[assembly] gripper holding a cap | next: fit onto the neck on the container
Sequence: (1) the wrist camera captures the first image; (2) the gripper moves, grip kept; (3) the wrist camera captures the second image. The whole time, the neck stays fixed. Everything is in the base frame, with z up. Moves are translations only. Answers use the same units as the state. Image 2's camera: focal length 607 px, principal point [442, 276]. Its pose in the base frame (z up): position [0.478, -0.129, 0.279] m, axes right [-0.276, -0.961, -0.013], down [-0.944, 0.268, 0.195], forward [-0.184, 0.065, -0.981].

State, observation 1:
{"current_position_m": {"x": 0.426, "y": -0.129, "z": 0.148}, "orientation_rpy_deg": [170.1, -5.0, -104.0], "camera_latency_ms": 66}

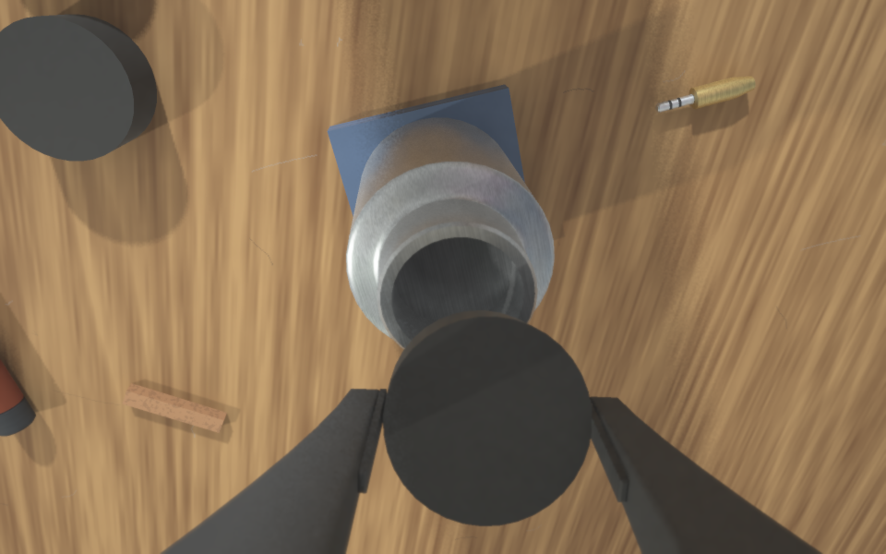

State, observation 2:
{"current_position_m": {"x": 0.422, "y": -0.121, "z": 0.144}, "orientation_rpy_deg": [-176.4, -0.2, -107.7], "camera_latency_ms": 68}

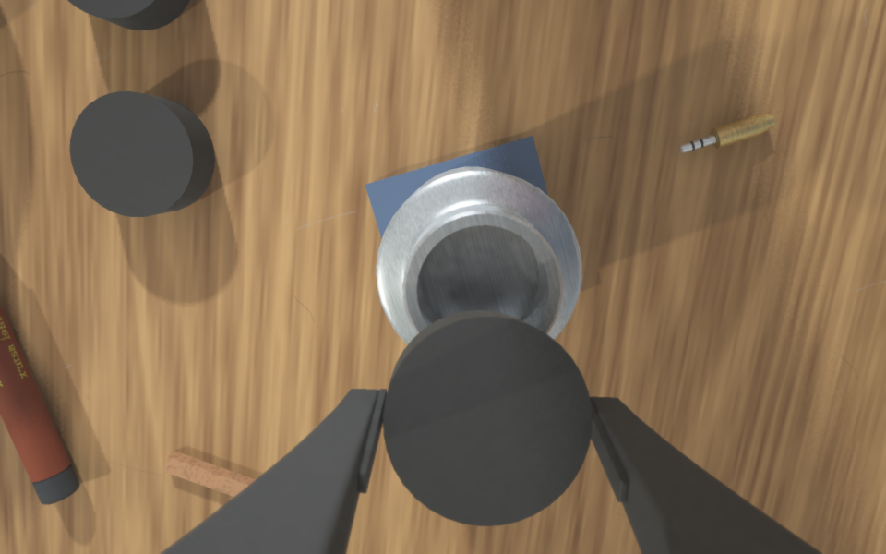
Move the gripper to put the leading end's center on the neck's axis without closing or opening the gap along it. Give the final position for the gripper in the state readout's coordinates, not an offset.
{"x": 0.447, "y": -0.129, "z": 0.144}
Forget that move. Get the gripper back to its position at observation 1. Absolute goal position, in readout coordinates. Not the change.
{"x": 0.426, "y": -0.129, "z": 0.148}
